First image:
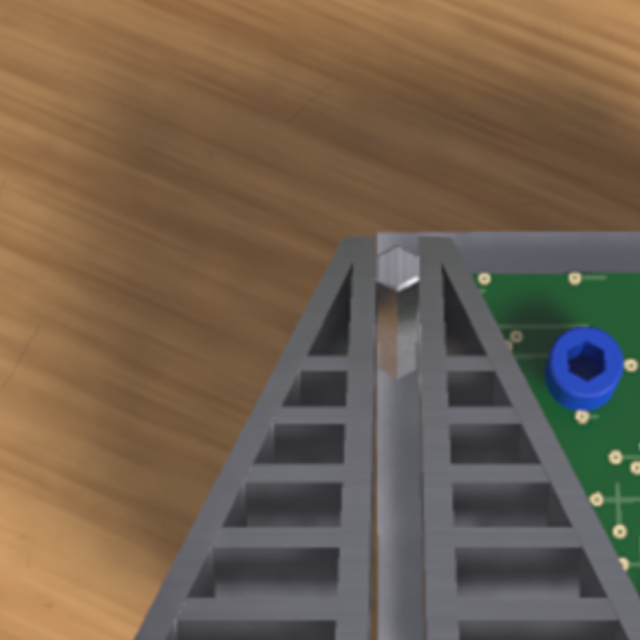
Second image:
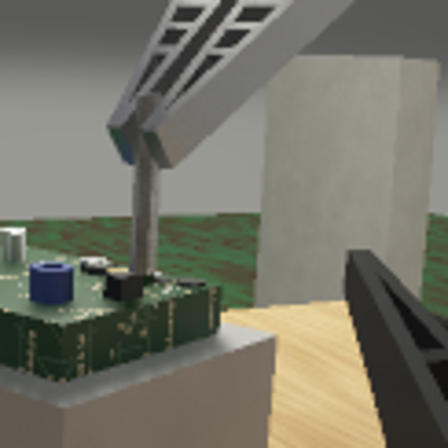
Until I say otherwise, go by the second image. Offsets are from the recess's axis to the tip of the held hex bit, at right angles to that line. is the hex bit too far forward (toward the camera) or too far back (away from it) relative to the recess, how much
too far forward, 17.5 mm

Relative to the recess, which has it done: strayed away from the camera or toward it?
toward

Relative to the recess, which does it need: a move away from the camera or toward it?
away

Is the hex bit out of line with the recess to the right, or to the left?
right

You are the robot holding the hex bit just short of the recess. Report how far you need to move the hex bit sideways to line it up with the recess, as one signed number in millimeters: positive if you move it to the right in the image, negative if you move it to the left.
-21.3 mm
